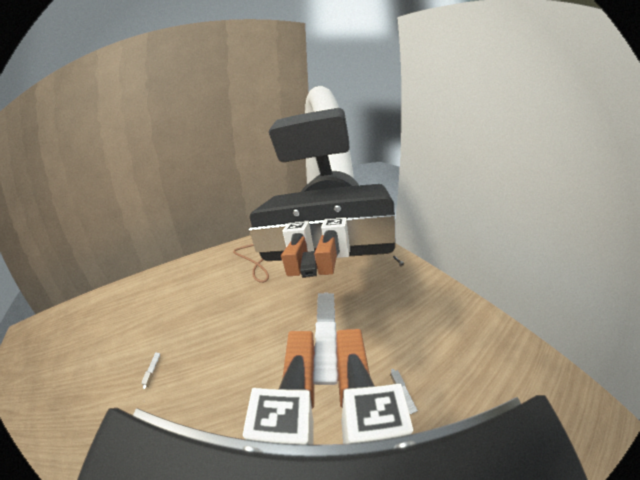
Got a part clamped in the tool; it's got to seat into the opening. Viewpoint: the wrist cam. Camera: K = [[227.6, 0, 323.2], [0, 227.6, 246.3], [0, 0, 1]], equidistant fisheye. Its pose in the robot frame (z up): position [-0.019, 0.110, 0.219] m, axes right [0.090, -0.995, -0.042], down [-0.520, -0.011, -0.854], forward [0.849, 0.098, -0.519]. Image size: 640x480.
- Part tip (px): [326, 293]
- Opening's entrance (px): [308, 273]
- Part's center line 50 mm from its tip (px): [325, 371]
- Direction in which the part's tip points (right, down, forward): [0.01, -0.44, 0.90]
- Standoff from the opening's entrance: 15.7 mm
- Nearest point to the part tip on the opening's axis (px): [307, 288]
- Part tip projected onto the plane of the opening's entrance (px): [325, 277]
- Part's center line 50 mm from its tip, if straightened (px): [329, 370]
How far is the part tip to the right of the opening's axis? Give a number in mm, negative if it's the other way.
+10.0
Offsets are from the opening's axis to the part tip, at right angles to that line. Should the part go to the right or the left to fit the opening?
It should go to the left.
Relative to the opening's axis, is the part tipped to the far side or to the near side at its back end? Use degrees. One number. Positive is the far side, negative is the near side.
+1
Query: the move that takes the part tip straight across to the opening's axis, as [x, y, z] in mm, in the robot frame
[-0.7, 9.8, 3.4]
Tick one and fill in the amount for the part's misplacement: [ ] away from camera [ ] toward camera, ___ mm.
Away from camera, 2.7 mm
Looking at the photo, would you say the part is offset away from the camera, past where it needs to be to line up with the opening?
Yes
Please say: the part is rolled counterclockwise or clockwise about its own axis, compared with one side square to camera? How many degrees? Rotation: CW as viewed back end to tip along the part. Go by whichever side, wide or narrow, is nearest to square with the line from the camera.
Can't tell exactly from this view: somewhere between 10° clockwise and 26° counterclockwise. I'd look again from closer, or from another side.
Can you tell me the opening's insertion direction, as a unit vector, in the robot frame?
[0.99, 0.11, -0.11]
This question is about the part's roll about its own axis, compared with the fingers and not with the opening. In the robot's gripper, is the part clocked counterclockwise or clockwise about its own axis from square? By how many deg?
Hard to tell from this view: probably between 16° clockwise and 19° counterclockwise. I'd look again from closer, or from another side.
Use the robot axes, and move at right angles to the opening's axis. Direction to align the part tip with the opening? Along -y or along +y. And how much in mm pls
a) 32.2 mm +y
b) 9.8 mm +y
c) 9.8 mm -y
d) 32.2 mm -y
b
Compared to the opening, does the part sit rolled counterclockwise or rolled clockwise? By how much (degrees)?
Unclear from this view: somewhere between 32° clockwise and 4° counterclockwise. A closer look or another angle would help.
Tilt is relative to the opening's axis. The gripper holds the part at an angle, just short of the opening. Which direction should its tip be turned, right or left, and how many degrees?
Left, 2 degrees
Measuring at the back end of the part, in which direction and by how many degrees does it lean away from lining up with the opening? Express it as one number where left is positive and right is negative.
+2°
